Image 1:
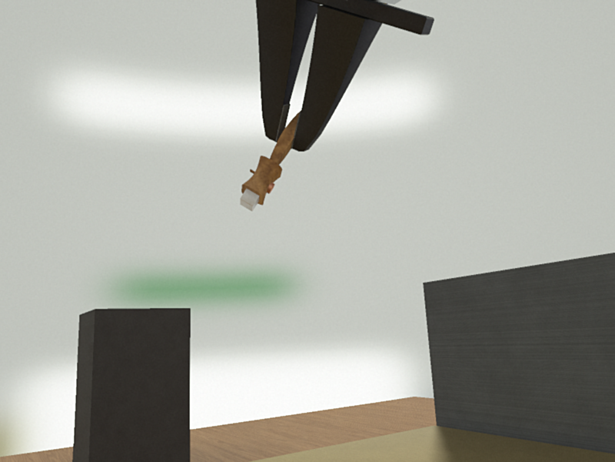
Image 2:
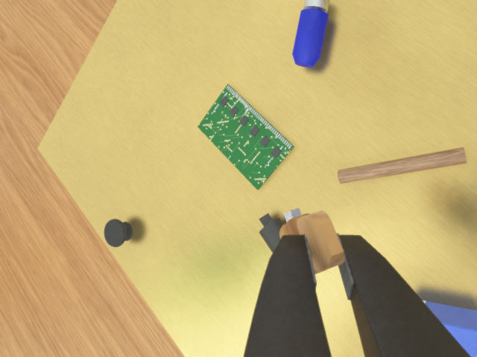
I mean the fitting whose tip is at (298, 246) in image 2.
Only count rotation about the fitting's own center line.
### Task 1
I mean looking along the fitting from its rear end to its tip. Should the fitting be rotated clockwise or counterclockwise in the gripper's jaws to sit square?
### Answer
clockwise
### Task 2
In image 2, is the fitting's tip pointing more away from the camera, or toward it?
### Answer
away
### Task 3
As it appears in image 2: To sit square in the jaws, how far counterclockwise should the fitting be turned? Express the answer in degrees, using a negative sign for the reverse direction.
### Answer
-20
